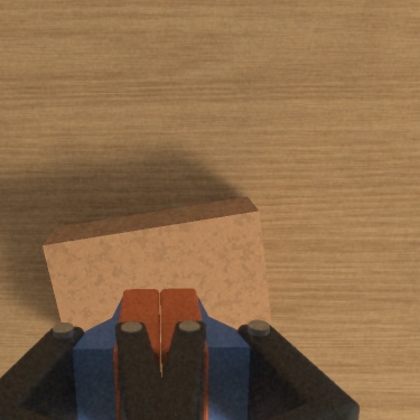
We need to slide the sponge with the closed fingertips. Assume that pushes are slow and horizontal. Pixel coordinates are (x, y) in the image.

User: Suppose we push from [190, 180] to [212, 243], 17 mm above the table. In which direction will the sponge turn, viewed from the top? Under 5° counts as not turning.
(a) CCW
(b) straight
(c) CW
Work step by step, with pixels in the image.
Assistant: In the image, it goes mostly down.
The center of mass is at [160, 281].
The push's line passes right of the center of mass.
Pushing down, right of the center of mass, turns it clockwise.
Answer: c
